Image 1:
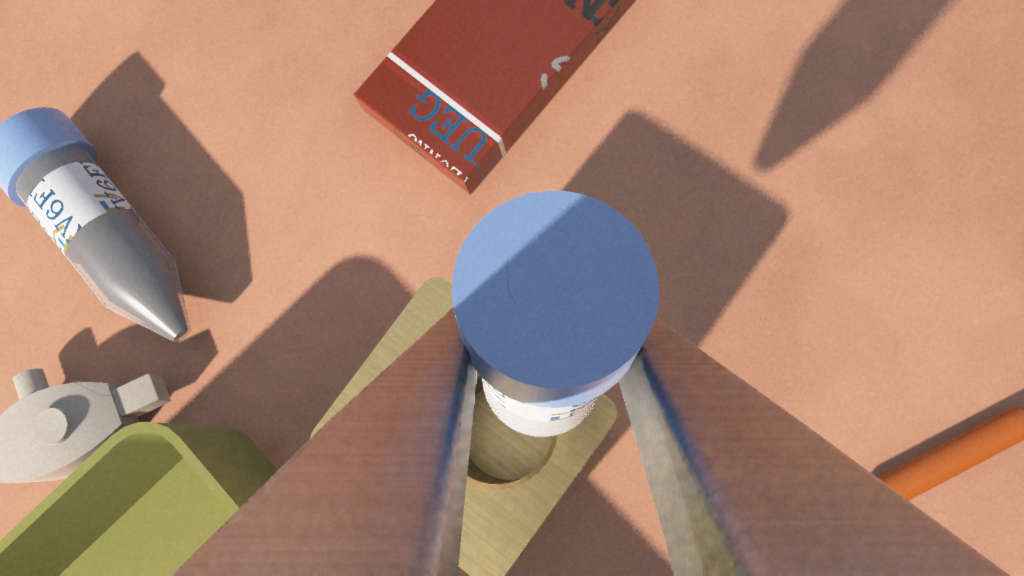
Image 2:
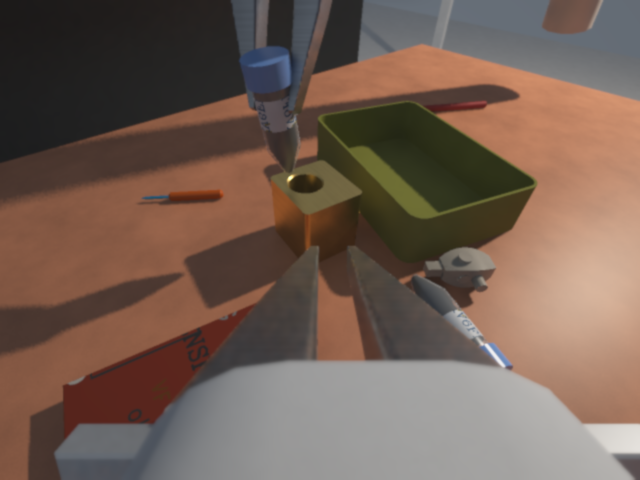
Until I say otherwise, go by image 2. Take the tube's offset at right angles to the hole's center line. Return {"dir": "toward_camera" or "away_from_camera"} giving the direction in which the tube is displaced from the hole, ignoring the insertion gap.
{"dir": "toward_camera"}
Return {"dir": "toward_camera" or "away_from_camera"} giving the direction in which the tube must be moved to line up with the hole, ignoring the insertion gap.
{"dir": "away_from_camera"}
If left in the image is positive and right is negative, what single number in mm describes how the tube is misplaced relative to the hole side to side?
+12.2 mm
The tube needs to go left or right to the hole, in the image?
Right
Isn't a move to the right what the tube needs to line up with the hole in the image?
Yes
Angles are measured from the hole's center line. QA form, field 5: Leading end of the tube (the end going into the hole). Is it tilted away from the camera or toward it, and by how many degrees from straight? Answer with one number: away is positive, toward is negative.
5°
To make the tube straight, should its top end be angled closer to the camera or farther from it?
It should be angled farther from the camera.
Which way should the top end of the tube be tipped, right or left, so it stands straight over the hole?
It should be tipped right.
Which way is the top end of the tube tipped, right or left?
It's tipped left.
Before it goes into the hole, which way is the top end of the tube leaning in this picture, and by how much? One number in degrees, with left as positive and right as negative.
8°
